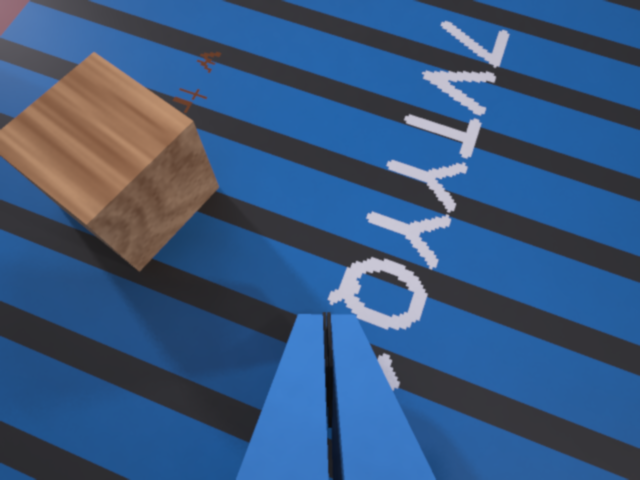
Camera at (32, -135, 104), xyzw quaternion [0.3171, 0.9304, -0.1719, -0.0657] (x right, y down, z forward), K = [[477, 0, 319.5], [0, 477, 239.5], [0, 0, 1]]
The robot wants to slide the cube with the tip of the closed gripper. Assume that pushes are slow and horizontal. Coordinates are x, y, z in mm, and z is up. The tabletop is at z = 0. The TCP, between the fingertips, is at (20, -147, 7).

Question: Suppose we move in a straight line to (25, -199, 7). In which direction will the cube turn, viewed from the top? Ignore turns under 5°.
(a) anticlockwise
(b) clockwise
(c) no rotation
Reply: a
